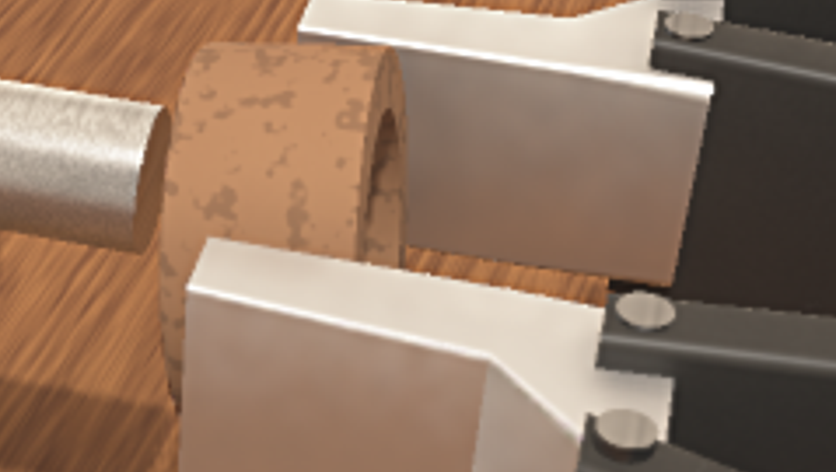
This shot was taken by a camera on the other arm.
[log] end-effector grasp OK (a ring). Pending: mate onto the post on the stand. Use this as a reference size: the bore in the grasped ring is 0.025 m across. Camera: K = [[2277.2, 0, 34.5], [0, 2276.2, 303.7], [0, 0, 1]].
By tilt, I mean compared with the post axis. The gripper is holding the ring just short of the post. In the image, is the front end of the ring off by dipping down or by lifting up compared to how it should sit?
down
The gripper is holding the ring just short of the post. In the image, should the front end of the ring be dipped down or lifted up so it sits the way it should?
up
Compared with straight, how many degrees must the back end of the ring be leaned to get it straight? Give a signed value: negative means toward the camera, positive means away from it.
+2°
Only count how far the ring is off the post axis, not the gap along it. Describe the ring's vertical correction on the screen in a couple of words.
Move it up
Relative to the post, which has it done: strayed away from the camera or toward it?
away
